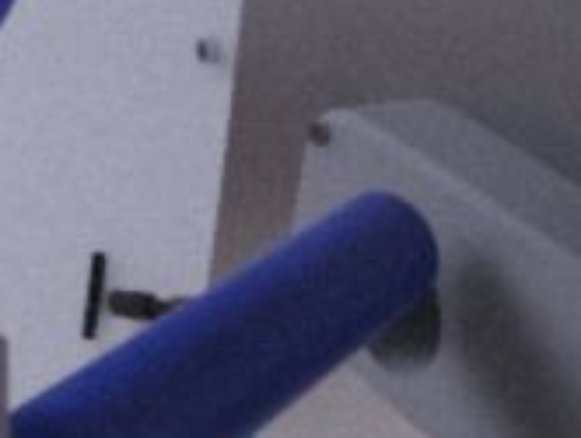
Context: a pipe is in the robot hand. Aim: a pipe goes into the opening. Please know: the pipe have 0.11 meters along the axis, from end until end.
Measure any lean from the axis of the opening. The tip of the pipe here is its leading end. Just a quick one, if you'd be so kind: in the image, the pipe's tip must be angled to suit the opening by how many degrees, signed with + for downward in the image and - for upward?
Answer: +14°

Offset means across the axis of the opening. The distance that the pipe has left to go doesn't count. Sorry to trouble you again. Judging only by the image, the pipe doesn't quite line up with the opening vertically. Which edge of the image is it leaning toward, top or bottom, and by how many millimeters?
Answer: Top, 9.2 mm

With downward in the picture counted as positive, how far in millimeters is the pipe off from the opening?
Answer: -9.2 mm

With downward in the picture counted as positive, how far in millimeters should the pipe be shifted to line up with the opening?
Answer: +9.2 mm

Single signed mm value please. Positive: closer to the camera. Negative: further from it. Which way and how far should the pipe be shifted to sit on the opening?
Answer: -12.5

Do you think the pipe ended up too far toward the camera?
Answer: Yes

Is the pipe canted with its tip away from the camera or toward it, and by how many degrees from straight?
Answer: Tip away from the camera, 16°

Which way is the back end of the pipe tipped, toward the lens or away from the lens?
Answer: Toward the lens
